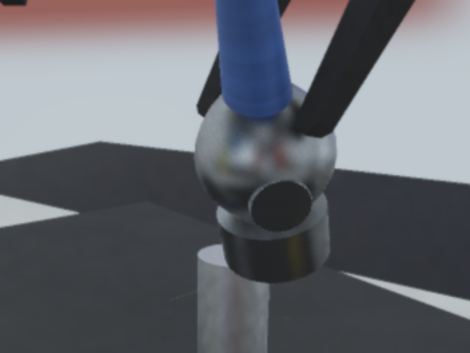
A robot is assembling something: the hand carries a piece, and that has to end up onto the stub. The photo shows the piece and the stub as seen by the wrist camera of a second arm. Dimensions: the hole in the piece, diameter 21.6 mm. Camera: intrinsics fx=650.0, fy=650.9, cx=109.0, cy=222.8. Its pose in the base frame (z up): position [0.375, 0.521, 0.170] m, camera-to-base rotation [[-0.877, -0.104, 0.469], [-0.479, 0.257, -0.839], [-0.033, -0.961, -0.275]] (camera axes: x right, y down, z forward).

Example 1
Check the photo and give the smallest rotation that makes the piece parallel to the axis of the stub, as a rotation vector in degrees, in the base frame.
[21, -2, 0]

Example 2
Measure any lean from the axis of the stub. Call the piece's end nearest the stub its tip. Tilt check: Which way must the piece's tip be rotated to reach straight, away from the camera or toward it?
The tip must be rotated 20° toward the camera.

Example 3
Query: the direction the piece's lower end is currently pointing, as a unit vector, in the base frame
[-0.04, -0.36, -0.93]

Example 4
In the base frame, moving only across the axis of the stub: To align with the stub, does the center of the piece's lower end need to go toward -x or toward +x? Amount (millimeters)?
15.6 mm +x

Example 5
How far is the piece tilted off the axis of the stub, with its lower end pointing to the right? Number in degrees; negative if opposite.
+8

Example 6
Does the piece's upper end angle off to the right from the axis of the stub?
No

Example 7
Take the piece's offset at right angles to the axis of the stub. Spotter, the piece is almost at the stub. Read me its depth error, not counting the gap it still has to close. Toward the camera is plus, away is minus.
+18.6 mm
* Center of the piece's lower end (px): [276, 250]
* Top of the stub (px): [233, 254]
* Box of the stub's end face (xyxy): [197, 243, 270, 266]
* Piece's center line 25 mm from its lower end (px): [265, 163]
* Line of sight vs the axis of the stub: 71 degrees
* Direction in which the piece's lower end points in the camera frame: [0.24, 0.81, 0.54]
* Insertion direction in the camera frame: [0.03, 0.96, 0.28]
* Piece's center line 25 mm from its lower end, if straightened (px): [279, 149]
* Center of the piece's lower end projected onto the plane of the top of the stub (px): [274, 280]
